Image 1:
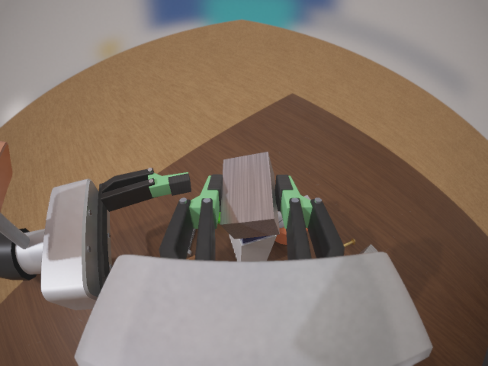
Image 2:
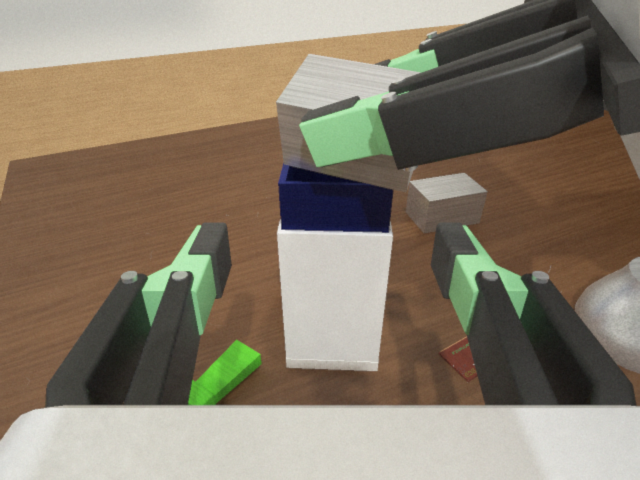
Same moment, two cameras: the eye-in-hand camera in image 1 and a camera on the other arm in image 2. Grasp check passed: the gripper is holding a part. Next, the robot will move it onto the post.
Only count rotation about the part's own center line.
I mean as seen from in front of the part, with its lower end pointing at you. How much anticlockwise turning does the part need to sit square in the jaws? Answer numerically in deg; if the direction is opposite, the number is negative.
1
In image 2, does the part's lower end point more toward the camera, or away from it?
away
